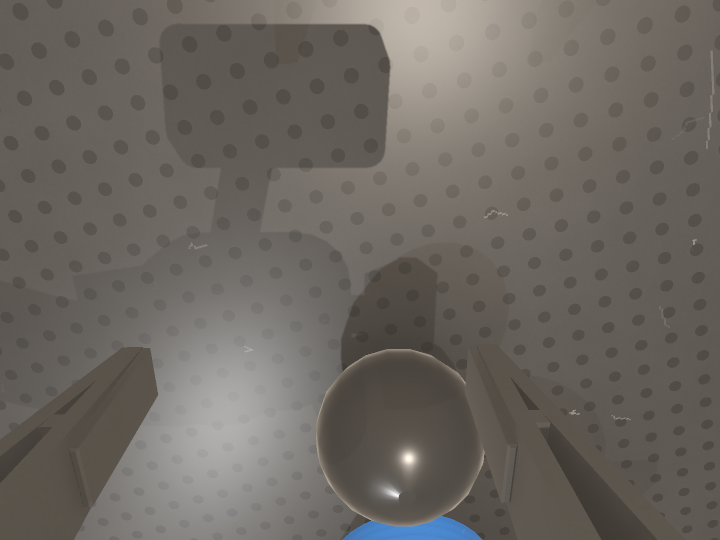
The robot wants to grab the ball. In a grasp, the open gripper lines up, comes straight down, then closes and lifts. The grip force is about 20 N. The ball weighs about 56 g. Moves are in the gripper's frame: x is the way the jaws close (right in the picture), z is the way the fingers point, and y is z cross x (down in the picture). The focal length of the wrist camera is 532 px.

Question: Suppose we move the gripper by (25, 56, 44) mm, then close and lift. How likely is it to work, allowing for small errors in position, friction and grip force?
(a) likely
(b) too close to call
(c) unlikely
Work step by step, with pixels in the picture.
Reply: Open fingertips: (304, 444) and (506, 442)
Their height above the table: 34 mm
Way in: clear.
The fingers overlap it by 22 mm from their tips.
Width at the pads: 54 mm
Once gripped, the pads press on it about 10° from head-on.
Weight: about 56 g
Center of mass: (399, 433), 1 mm horizontally from the middle of where it's gripped
The pads can hold that.
Answer: a
